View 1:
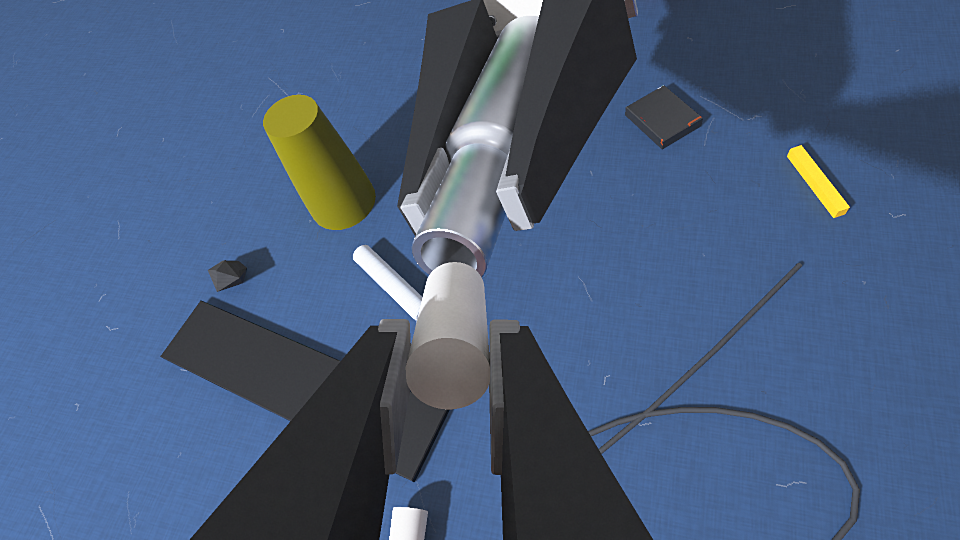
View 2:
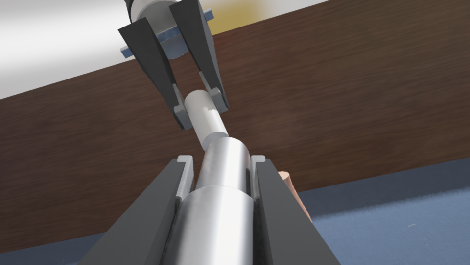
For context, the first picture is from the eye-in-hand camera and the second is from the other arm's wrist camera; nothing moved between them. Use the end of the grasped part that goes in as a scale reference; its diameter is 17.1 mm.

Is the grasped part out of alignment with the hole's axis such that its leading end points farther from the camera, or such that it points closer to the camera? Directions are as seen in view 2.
Farther
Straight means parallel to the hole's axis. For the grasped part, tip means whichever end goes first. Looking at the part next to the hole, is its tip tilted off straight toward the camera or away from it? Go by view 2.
Its tip is tilted off away from the camera.
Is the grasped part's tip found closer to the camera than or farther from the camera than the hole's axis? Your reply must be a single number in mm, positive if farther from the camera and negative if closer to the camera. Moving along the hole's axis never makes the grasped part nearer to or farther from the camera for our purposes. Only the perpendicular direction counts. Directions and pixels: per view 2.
-0.1
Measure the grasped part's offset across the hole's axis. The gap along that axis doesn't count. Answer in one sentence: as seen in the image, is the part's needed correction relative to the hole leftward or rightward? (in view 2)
Its needed correction is rightward.
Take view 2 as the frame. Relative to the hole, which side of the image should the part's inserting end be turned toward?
Left
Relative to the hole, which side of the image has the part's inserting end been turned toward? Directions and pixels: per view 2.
Right
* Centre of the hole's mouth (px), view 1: (448,258)
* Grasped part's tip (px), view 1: (455,288)
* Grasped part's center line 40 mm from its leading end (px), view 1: (448,373)
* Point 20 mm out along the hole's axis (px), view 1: (427,310)
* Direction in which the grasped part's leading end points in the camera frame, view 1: [0.00, -0.42, 0.91]
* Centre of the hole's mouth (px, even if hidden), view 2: (227,157)
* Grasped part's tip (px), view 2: (215,142)
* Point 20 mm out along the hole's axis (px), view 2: (229,139)
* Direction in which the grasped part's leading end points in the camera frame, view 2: [0.34, 0.63, -0.70]
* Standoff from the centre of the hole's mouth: 13.7 mm
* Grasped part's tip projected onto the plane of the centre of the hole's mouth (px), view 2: (213,154)
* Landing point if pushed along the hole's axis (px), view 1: (468,253)
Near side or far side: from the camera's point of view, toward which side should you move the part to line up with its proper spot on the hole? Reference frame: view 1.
Far side
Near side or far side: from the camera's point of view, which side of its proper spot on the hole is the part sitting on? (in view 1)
Near side
